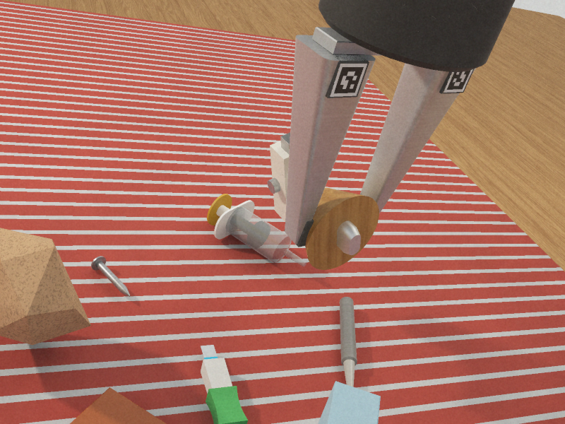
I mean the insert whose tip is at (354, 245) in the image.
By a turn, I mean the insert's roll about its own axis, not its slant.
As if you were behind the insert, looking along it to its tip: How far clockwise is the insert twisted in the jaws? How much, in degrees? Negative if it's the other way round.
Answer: 20

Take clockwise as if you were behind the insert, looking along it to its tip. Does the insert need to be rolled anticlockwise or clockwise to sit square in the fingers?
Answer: Anticlockwise
